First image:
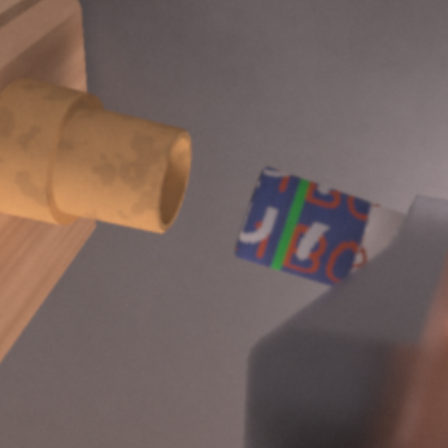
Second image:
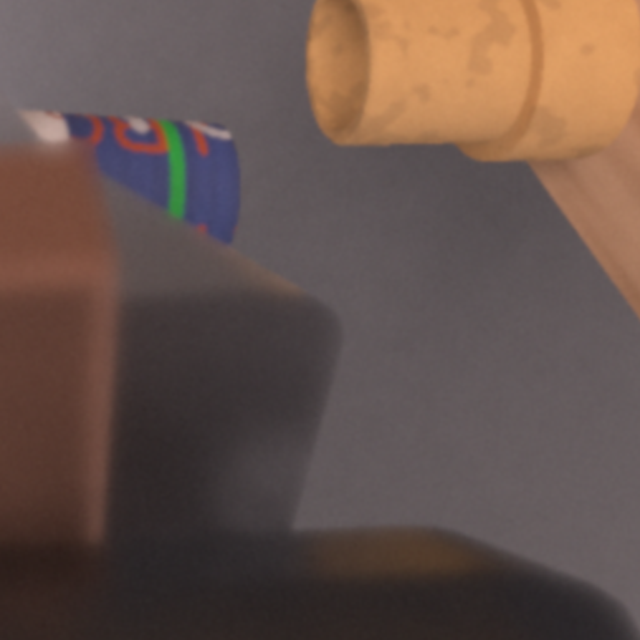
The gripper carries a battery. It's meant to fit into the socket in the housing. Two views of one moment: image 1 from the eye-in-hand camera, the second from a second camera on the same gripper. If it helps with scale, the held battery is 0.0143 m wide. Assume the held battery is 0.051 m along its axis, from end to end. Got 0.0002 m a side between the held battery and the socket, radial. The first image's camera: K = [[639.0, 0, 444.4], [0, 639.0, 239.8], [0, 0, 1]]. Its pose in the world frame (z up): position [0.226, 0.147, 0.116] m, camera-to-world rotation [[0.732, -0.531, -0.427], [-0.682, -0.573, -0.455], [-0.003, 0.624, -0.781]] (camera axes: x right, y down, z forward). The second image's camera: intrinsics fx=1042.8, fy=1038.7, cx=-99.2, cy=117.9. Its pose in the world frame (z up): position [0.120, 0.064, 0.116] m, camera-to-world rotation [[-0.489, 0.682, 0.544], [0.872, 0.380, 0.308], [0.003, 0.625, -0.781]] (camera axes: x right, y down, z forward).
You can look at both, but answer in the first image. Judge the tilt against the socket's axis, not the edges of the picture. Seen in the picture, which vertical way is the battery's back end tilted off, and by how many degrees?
Down, 6°
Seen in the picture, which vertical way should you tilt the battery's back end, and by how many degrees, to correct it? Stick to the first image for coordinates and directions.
Up, 6°
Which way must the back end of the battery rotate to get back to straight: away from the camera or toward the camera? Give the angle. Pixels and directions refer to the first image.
Toward the camera, 4°
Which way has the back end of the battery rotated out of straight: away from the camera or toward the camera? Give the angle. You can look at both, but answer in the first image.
Away from the camera, 4°
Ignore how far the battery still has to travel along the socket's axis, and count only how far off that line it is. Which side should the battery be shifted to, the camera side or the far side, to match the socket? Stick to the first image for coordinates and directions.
The far side, 14.1 mm.
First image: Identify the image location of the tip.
(249, 210)
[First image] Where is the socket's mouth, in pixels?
(175, 181)
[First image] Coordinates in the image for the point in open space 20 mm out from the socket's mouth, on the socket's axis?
(296, 208)
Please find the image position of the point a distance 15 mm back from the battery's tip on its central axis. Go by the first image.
(346, 242)
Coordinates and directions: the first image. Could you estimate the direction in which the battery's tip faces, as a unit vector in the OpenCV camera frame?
[-0.92, -0.31, -0.24]
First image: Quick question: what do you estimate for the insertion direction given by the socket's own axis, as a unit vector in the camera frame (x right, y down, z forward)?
[-0.96, -0.22, -0.17]
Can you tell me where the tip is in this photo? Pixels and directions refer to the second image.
(215, 194)
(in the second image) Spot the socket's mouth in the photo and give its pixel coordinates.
(335, 60)
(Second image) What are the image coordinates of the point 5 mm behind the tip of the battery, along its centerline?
(166, 191)
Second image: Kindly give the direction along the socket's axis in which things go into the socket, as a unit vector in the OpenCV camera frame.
[1.00, -0.02, -0.02]
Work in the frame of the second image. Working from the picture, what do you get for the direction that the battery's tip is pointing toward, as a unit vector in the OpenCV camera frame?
[1.00, 0.07, 0.07]
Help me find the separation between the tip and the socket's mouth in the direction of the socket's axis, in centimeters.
1.43 cm
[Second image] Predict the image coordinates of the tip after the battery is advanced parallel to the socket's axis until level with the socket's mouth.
(359, 191)
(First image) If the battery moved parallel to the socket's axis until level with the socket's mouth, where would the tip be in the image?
(148, 188)
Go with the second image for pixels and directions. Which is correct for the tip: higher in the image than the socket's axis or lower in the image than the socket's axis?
lower
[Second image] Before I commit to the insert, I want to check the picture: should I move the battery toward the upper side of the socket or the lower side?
Move it toward the upper side in the picture.
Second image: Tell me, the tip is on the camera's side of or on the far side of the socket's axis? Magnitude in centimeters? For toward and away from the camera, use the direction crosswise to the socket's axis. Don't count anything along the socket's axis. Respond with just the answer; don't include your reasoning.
camera's side, 0.48 cm
